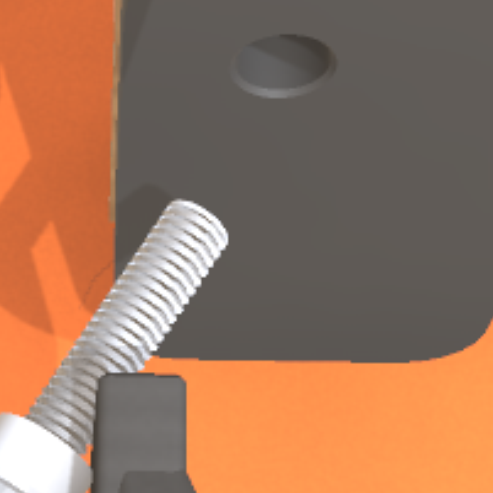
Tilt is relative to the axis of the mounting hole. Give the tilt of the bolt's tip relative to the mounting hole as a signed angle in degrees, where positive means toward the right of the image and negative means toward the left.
+32°

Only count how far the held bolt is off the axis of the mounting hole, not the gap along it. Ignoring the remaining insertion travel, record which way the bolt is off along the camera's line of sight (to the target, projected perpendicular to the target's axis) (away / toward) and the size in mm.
Away, 8 mm

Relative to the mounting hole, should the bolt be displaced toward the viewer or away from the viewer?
Toward the viewer

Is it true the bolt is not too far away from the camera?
No

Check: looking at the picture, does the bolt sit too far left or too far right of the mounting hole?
Too far left

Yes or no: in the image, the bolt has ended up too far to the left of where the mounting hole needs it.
Yes
